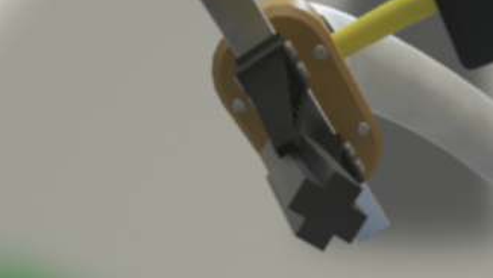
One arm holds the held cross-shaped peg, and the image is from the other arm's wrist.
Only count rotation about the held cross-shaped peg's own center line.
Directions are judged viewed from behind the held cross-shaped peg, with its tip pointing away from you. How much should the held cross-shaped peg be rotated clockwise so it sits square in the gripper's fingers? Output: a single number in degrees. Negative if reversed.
-24.2
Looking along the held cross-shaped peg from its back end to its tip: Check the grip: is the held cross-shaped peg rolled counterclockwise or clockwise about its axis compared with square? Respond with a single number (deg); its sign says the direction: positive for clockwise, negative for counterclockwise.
24.2
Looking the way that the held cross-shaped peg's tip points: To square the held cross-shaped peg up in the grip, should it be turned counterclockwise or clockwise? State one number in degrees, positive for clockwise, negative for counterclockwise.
-24.2
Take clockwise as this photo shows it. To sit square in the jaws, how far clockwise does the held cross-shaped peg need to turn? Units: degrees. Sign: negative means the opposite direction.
24.2
